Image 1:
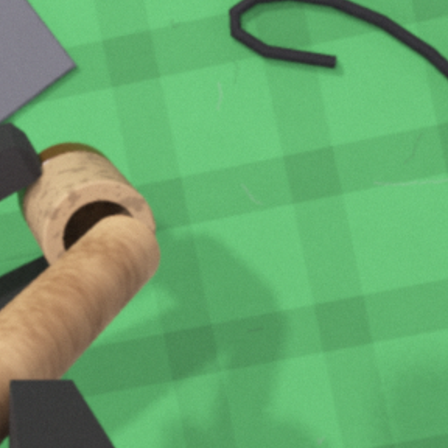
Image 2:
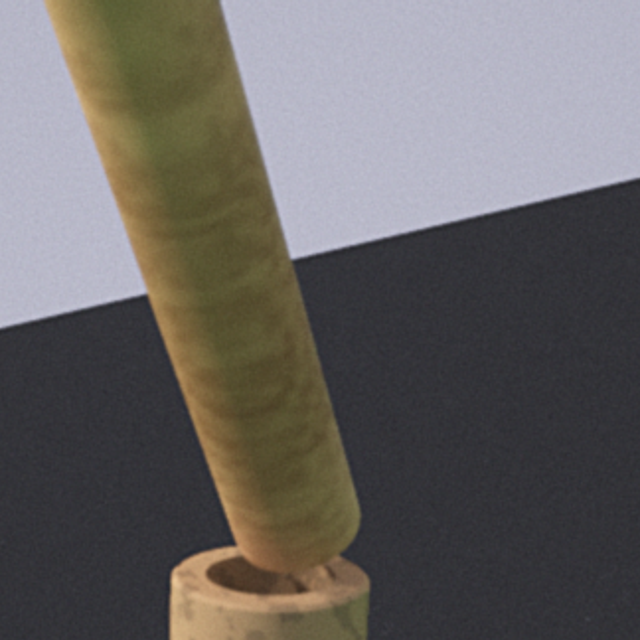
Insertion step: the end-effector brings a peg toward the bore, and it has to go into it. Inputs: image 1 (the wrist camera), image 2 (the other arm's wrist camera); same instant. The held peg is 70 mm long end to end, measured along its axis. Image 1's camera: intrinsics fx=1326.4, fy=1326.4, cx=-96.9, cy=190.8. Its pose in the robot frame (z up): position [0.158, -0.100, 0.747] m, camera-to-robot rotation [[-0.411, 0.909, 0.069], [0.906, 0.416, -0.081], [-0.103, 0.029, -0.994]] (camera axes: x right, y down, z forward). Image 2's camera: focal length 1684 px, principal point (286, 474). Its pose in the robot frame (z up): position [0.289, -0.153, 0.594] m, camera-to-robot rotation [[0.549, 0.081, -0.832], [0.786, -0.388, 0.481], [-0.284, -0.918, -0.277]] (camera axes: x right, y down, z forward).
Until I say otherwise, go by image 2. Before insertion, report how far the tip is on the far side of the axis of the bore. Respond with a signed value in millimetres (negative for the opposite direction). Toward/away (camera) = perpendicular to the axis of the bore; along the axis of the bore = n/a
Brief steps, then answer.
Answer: Image 2: tip at (299, 531), bore at (270, 574)
Image 1: tip at (125, 249), bore at (100, 236)
Let g be the gap along the axis, d the offset away from image 2's camera, and s the offset to the right in image 2
s ≈ 2.5 mm
In image 2 it looks 3.9 mm out along the axis: 0.95 g + 0.32 d = 3.9
In image 1 it looks 1.9 mm across the axis (right is positive): 1.0 d - 0.09 s = 1.9
Solving: g = 3.4 mm, d = 2.1 mm
Answer: 2.1

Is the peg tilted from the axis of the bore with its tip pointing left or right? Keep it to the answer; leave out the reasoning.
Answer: Right

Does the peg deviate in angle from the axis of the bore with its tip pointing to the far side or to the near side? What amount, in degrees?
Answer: 30° to the far side
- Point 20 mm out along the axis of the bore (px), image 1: (133, 282)
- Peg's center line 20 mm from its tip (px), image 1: (76, 298)
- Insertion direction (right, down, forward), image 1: [-0.08, -0.28, 0.96]
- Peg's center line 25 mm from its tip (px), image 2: (233, 319)
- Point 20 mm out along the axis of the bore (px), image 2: (277, 350)
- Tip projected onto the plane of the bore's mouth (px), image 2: (298, 567)
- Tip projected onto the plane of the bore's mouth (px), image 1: (120, 242)

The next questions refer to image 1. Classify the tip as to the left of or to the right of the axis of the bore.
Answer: Right
